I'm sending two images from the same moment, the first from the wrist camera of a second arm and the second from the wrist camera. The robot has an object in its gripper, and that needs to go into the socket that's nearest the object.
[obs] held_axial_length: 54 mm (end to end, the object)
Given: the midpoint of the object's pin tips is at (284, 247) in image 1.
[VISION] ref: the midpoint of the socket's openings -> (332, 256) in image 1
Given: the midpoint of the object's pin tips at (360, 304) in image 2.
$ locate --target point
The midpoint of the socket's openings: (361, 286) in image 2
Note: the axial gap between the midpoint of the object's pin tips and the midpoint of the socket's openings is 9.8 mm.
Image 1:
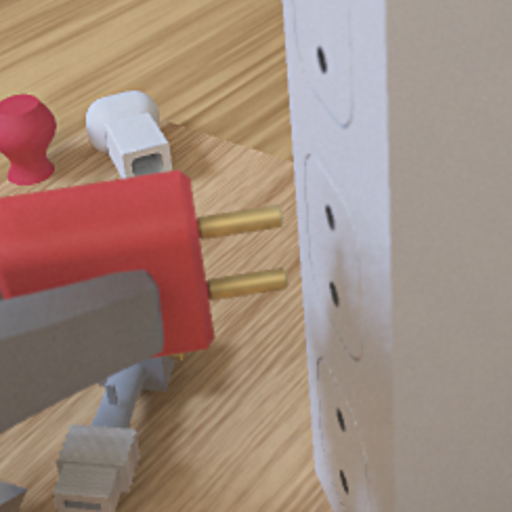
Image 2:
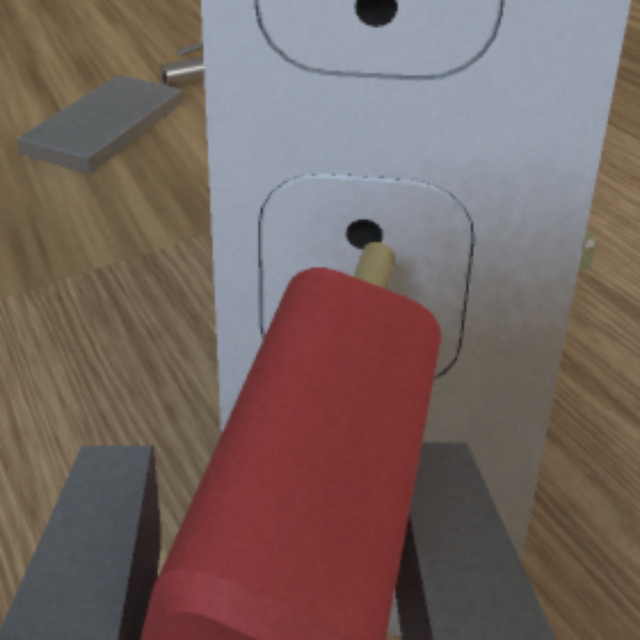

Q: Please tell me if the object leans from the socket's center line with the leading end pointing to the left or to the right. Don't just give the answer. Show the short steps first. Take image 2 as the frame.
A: Leading end at (360, 304)
30 mm back along its center line: (300, 493)
If it were straight, that would be at (345, 496)
The difference has a component of 45.3 px to the left
At about 9.59 px/mm, that's 45.3 / 9.59 = 4.7 mm
Its rear end leans asin(4.7 / 30) = 9° that way, so its leading end points to the right
So: Right
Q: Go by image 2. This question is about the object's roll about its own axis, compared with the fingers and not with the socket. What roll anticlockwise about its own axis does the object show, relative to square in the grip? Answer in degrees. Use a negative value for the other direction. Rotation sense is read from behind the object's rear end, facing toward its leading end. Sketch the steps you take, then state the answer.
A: Across its leading end, its midline runs from (345, 298) to (374, 310)
Square in the fingers, that would run from (345, 301) to (375, 307)
So it's rolled about 13° clockwise
So: -13
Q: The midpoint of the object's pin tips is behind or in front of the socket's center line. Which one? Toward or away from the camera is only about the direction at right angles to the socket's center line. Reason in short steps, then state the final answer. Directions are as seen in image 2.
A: Image 2: leading end at (360, 304), socket at (361, 286)
Image 1: leading end at (284, 247), socket at (332, 256)
Let g be the gap along the axis, d the offset away from image 2's camera, and s the offset to the right in image 2
s ≈ 0.0 mm
In image 2 it looks 2.3 mm out along the axis: 0.63 g + 0.77 d = 2.3
In image 1 it looks 8.7 mm out along the axis: 0.97 g + 0.16 d - 0.19 s = 8.7
Solving: g = 9.8 mm, d = -5.0 mm
So: In front
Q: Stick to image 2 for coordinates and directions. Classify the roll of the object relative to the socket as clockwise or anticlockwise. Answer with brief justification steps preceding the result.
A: Across its leading end, its midline runs from (345, 298) to (374, 310)
Matched to the socket, that would run from (345, 301) to (375, 307)
So it's rolled about 13° clockwise
So: Clockwise
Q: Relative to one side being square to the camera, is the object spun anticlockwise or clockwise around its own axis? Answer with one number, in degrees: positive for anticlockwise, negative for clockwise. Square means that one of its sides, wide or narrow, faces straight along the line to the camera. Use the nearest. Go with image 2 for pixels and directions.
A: -2
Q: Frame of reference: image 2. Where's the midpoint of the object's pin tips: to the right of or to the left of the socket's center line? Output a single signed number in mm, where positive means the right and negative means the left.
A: 0.0
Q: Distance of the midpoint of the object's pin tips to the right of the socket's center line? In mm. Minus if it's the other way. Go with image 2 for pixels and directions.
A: 0.0
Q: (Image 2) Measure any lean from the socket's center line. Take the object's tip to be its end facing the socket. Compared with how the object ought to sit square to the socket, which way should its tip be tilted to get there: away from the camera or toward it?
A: Away from the camera
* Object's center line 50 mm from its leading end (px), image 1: (33, 286)
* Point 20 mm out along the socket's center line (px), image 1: (236, 279)
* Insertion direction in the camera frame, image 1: [0.97, -0.20, 0.16]
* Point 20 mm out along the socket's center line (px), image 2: (353, 387)
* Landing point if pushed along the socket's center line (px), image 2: (363, 259)
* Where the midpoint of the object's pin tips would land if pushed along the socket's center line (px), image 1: (331, 236)
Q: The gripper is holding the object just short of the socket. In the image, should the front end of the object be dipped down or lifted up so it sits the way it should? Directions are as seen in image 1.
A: up
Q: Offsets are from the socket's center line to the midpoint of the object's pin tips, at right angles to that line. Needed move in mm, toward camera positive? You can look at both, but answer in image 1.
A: -3.2 mm
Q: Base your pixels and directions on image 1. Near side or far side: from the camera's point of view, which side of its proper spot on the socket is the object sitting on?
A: Near side
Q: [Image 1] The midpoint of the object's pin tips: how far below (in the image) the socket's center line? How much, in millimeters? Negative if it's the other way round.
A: -3.9
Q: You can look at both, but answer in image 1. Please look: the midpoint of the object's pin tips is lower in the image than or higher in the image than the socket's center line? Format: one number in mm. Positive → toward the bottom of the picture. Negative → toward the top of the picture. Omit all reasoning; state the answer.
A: -3.9
